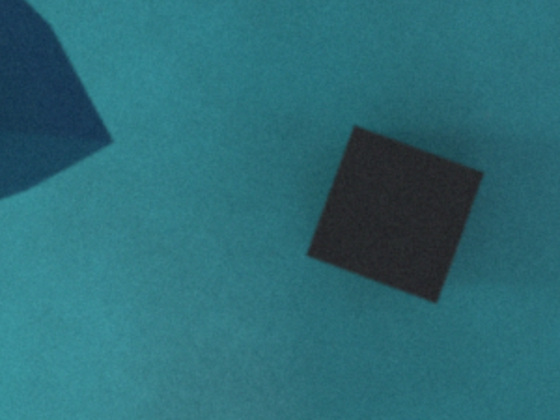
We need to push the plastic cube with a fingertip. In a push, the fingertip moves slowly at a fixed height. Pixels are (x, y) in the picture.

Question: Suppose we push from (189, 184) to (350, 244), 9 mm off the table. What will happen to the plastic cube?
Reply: It slides, and turns counterclockwise by about 45° (seen from above).
